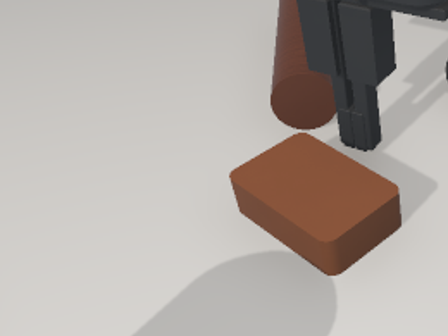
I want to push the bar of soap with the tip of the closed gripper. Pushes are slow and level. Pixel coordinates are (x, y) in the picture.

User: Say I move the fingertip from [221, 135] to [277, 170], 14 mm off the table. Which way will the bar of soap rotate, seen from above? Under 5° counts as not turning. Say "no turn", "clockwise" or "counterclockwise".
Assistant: no turn
